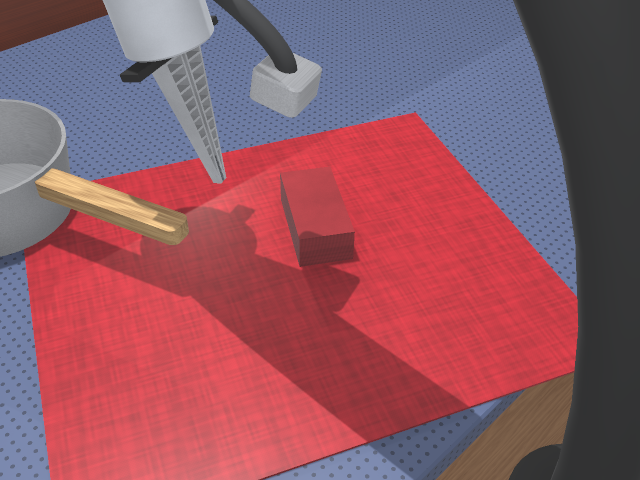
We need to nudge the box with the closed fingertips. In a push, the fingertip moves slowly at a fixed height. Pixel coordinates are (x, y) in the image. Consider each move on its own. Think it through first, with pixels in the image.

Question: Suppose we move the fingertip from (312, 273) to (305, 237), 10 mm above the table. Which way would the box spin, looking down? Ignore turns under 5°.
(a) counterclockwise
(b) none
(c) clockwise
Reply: Center of mass: (315, 214)
Looking along the push, its line passes 11 mm left of the center of mass.
Pushing on the left turns it clockwise.
Answer: c

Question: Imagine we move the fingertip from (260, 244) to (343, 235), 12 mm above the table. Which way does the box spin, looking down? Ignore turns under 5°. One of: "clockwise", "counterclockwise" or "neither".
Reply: Center of mass: (315, 214)
Looking along the push, its line passes 27 mm right of the center of mass.
Pushing on the right turns it counterclockwise.
Answer: counterclockwise

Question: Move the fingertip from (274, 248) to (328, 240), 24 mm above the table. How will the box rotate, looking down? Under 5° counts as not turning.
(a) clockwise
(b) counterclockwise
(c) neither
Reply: Center of mass: (315, 214)
Looking along the push, its line passes 43 mm right of the center of mass.
Pushing on the right turns it counterclockwise.
Answer: b
